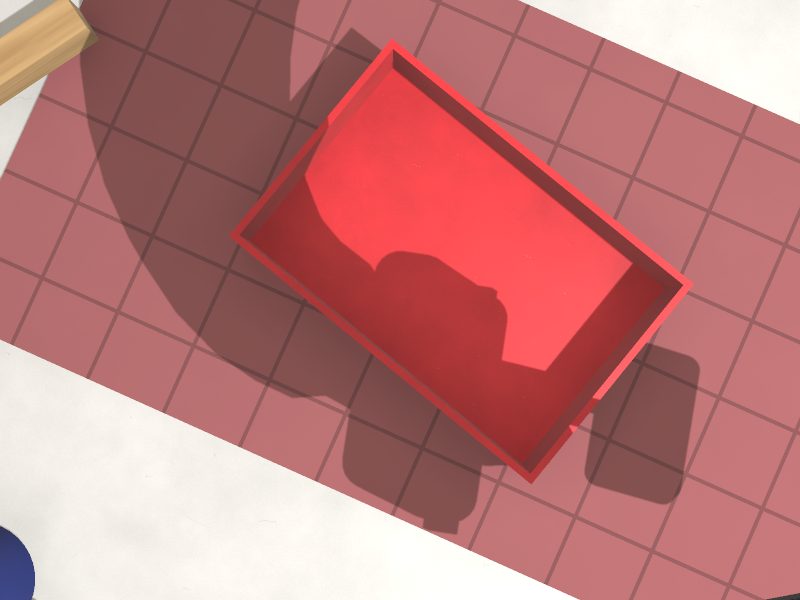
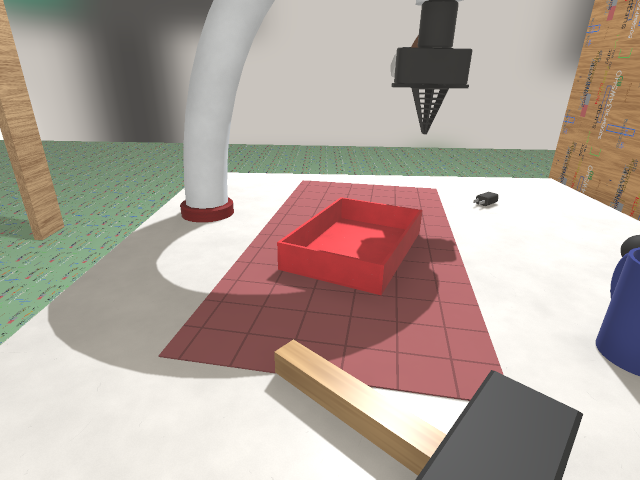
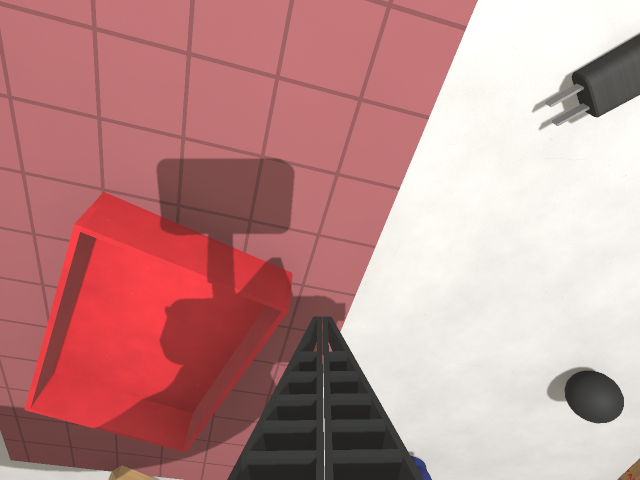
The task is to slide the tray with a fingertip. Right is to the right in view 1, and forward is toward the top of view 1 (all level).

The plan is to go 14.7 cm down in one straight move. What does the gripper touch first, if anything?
The table
